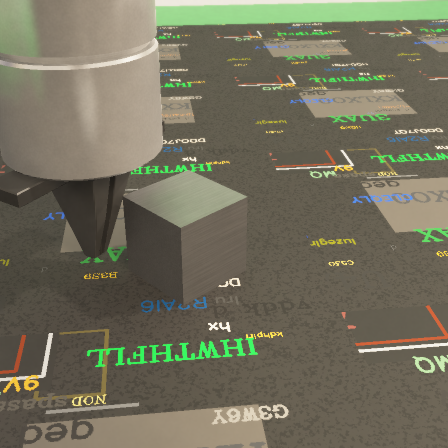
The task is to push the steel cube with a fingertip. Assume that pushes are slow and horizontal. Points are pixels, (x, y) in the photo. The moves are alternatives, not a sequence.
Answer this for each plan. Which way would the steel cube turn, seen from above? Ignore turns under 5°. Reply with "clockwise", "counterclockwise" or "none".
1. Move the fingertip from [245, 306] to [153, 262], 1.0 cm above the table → clockwise
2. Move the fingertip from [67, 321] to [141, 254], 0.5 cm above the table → clockwise
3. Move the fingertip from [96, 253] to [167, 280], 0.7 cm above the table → counterclockwise
